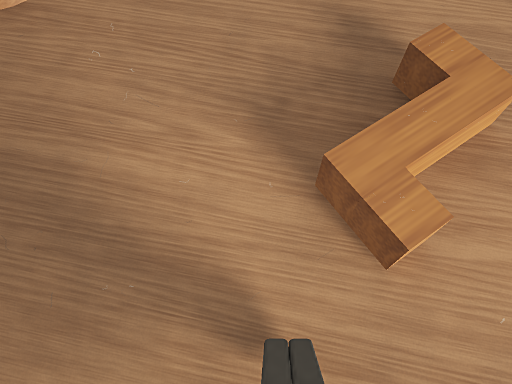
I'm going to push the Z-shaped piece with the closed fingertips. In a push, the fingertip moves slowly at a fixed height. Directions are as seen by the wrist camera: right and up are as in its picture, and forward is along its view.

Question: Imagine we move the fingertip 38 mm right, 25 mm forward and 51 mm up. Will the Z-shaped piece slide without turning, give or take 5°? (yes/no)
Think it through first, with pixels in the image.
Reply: The push goes from (287, 357) to (374, 208).
In the image, it goes mostly up.
The center of mass is at (417, 137). Projected to the push's height, it's at (414, 142).
The push's line passes through the center of mass.
Pushing up, through the center of mass, slides it with almost no turn.
Answer: yes
